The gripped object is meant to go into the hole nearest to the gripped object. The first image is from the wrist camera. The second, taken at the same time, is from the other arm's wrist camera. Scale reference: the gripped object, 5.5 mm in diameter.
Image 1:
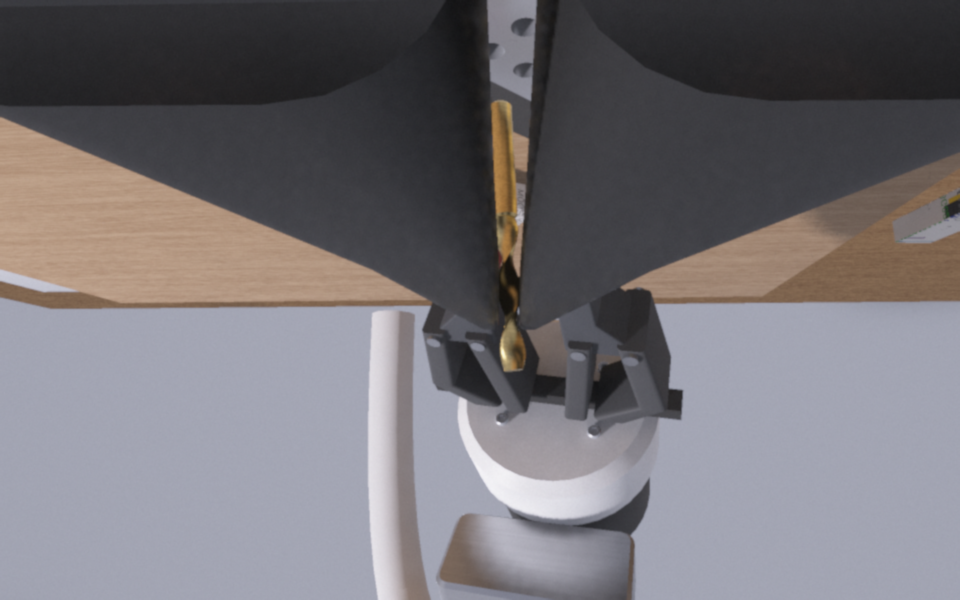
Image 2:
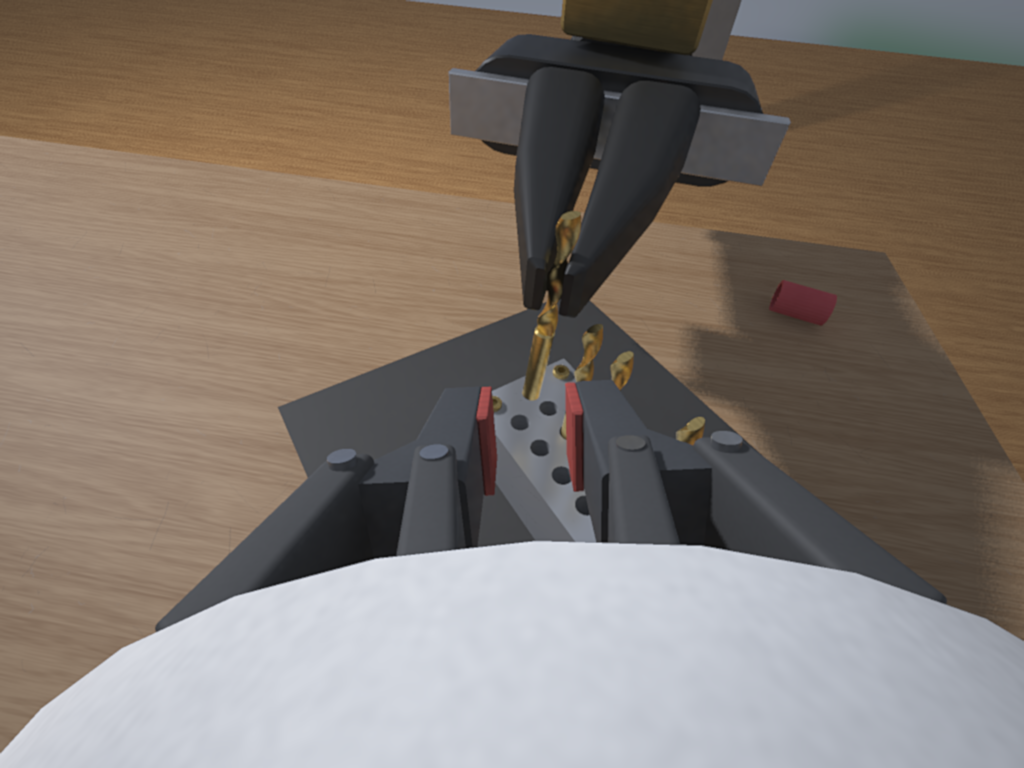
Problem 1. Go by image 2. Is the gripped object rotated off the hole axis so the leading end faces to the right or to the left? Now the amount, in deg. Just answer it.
3° left
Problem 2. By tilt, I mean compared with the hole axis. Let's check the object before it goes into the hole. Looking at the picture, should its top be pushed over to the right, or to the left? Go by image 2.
Left
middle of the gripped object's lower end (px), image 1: (499, 105)
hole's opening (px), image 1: (491, 51)
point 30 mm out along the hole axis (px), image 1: (489, 168)
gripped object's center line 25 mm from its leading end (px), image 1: (505, 206)
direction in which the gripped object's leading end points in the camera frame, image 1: [-0.04, -0.98, 0.21]
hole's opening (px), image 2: (520, 422)
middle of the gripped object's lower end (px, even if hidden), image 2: (530, 394)
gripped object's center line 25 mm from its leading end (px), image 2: (543, 337)
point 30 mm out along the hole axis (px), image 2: (526, 360)
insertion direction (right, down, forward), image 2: [-0.05, 0.65, 0.76]
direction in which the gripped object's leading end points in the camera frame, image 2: [-0.11, 0.64, 0.76]
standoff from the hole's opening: 14.6 mm
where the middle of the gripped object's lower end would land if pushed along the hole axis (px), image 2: (527, 422)
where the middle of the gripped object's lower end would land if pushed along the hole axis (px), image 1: (500, 49)
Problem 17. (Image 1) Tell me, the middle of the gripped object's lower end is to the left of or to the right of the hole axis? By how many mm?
2.2 mm right
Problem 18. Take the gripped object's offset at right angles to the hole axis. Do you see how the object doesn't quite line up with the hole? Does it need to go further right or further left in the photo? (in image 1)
It needs to go further left.
